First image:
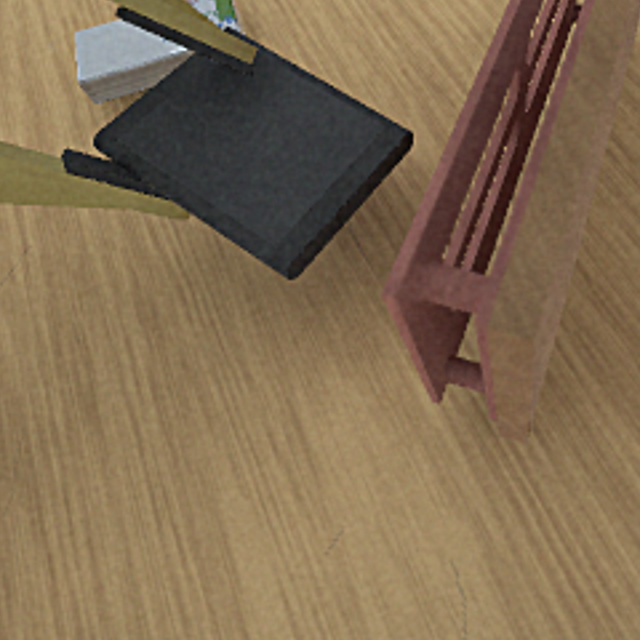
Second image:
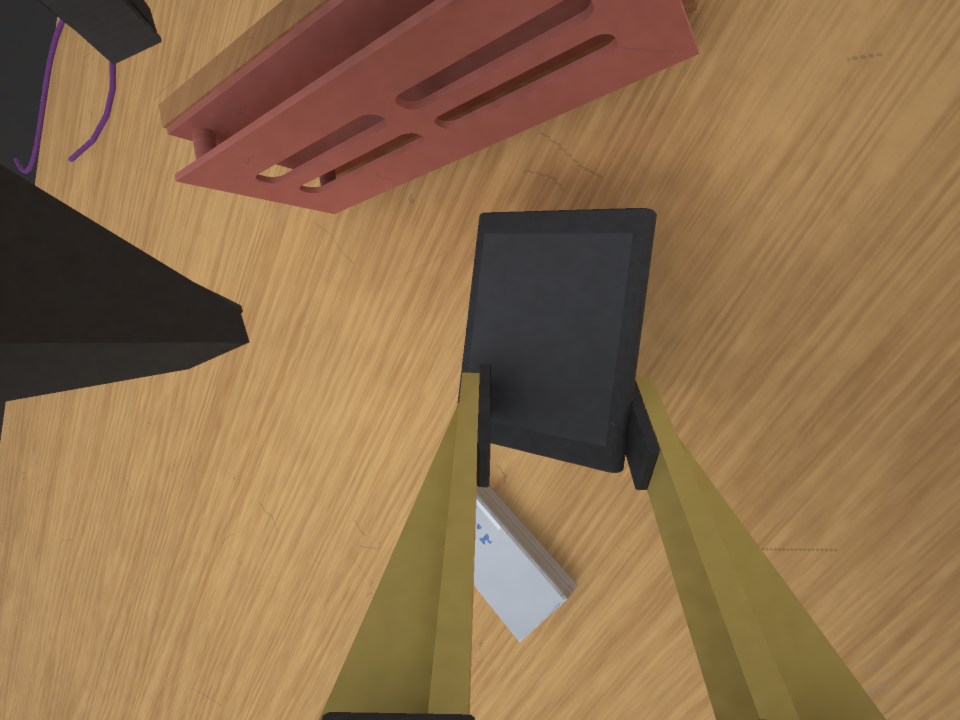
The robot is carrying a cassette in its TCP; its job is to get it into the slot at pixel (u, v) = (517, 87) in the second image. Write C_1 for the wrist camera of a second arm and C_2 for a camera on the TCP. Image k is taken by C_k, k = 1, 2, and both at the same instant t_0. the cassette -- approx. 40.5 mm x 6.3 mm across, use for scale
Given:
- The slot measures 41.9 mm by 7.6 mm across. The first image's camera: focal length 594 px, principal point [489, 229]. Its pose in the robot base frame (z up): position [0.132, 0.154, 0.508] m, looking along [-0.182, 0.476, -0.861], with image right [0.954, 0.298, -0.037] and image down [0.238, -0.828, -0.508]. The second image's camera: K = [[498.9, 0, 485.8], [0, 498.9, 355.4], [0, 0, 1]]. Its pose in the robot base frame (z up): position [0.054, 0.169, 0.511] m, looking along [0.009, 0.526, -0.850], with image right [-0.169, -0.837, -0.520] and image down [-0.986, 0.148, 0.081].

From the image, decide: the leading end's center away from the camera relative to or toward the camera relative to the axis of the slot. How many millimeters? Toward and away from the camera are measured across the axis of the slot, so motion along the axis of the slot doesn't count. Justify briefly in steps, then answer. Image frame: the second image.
The second image: leading end at [561, 213], slot at [517, 87]
The first image: leading end at [355, 203], slot at [479, 206]
Let g be the gap along the axis, d the offset away from the second image's camera, and s the offset to the right in the second image
s ≈ 4.4 mm
In the second image it looks 26.0 mm out along the axis: 0.89 g + 0.47 d - 0.01 s = 26.0
In the first image it looks 24.7 mm out along the axis: 0.98 g - 0.21 d + 0.03 s = 24.7
Solving: g = 26.3 mm, d = 5.6 mm
=> 5.6 mm away
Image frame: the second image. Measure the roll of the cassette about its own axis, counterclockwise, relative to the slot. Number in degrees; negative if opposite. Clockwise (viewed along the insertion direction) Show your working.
Across its leading end, its midline runs from [482, 215] to [655, 211]
Matched to the slot, that would run from [483, 216] to [655, 211]
So it's rolled about 1° clockwise
=> -1
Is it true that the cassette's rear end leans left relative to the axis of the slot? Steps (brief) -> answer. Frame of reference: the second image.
Leading end at [561, 213]
50 mm back along its center line: [533, 439]
If it were straight, that would be at [600, 440]
The difference has a component of 65.8 px left
At about 4.59 px/mm, that's 65.8 / 4.59 = 14.3 mm
Its rear end leans asin(14.3 / 50) = 17° that way, so its leading end points right
=> Yes
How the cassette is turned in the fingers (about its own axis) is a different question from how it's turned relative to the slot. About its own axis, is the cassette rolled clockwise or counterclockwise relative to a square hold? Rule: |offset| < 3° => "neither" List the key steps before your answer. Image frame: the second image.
Across its leading end, its midline runs from [482, 215] to [655, 211]
Square in the fingers, that would run from [469, 202] to [652, 224]
So it's rolled about 31° counterclockwise
=> Counterclockwise
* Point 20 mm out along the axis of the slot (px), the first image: [381, 182]
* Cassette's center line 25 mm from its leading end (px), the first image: [262, 145]
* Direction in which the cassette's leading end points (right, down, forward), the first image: [0.84, 0.50, -0.21]
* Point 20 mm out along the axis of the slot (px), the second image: [534, 181]
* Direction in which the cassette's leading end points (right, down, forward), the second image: [0.12, -0.99, -0.04]
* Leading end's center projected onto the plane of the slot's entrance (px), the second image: [540, 95]
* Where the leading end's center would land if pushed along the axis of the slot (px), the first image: [478, 233]
